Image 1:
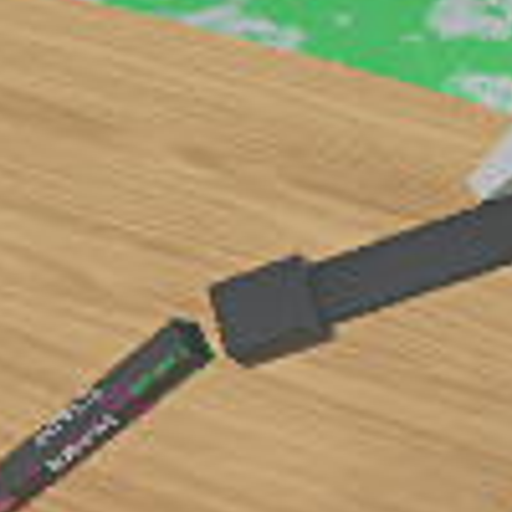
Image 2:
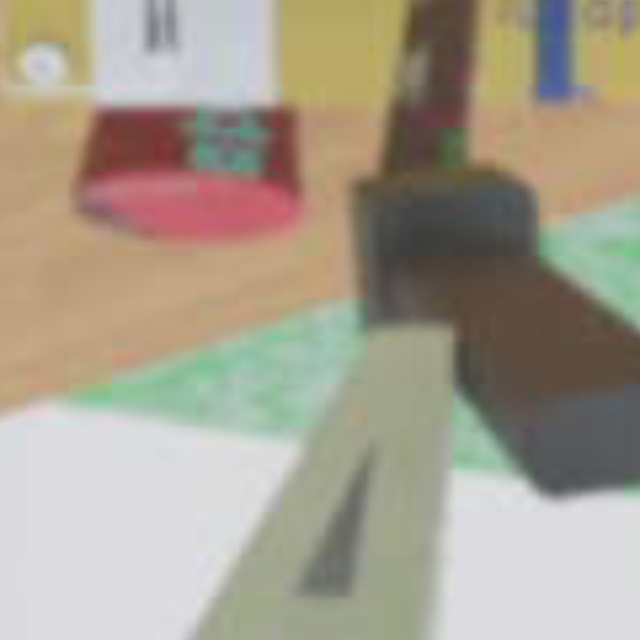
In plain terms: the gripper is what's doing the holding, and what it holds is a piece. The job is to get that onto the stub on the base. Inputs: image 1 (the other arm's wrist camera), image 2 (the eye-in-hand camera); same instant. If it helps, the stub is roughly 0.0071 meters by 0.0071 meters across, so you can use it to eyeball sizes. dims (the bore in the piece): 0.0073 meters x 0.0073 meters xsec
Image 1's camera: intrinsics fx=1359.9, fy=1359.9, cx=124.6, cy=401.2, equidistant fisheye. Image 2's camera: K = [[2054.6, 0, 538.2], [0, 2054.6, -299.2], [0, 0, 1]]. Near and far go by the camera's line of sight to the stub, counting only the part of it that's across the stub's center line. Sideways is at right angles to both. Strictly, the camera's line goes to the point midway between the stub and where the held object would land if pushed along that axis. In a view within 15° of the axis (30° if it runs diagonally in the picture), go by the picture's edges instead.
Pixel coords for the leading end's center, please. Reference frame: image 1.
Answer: (227, 328)

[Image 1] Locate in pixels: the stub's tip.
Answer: (194, 338)

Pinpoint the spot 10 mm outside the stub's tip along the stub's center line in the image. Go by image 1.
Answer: (239, 301)

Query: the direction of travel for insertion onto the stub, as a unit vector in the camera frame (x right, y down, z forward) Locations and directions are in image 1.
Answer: [-0.67, 0.54, 0.51]

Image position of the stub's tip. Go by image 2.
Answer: (415, 236)

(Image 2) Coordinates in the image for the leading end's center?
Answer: (429, 246)

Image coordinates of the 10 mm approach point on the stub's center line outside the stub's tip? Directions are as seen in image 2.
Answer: (407, 297)

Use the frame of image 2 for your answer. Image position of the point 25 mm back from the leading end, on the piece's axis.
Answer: (483, 299)

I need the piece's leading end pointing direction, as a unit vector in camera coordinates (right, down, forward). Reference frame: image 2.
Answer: [-0.19, 0.12, 0.97]

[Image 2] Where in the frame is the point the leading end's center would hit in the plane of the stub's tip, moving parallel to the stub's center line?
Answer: (432, 217)

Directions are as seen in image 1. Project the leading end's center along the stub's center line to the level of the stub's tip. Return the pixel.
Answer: (203, 346)

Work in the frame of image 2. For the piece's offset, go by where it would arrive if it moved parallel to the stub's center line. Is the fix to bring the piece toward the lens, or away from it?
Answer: Away from the lens, 1.8 mm.

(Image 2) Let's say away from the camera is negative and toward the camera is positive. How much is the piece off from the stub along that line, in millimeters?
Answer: +1.8 mm

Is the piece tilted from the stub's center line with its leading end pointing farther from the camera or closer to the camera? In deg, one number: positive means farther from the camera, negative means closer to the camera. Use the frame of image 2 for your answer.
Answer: 20

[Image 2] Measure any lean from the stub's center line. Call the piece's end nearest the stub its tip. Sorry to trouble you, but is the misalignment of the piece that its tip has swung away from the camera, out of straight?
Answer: Yes

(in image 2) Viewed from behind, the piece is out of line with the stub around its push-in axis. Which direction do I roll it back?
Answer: Clockwise

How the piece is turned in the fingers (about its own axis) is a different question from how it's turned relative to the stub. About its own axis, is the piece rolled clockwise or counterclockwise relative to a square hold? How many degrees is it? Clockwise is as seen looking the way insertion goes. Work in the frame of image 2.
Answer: 5° counterclockwise

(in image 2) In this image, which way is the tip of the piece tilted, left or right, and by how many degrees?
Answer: Left, 9 degrees

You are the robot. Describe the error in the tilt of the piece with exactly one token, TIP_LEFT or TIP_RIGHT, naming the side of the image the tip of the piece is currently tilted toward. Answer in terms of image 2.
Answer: TIP_LEFT

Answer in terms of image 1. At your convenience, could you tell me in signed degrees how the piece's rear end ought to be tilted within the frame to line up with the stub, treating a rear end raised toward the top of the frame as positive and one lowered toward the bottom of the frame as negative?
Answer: +19°

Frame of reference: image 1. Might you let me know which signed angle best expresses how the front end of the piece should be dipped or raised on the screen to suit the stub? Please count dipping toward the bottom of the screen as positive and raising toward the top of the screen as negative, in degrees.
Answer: +19°
